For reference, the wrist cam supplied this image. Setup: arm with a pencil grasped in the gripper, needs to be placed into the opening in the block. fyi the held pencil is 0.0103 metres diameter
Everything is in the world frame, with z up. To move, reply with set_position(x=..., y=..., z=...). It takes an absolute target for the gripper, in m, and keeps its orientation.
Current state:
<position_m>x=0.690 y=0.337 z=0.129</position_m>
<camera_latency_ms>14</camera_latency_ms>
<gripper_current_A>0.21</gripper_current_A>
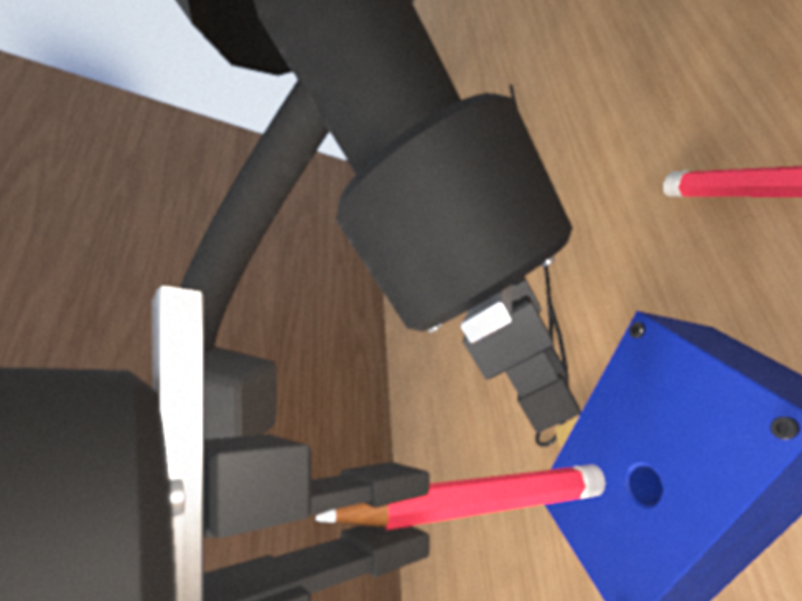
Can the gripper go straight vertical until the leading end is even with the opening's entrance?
set_position(x=0.690, y=0.337, z=0.112)
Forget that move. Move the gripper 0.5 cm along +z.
set_position(x=0.690, y=0.337, z=0.134)
